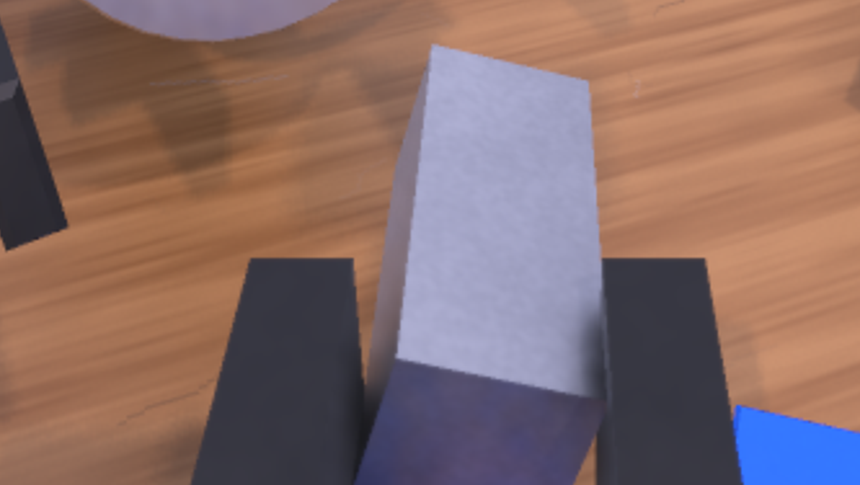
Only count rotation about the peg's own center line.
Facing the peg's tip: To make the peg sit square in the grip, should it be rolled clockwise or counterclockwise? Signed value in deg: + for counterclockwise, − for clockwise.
-16.0
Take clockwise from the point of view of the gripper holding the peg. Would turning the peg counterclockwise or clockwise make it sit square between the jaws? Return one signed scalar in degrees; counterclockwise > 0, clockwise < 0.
16.0
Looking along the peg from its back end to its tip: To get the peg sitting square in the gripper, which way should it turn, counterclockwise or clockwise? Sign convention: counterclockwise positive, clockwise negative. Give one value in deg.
16.0
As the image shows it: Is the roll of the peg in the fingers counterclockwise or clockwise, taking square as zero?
Clockwise
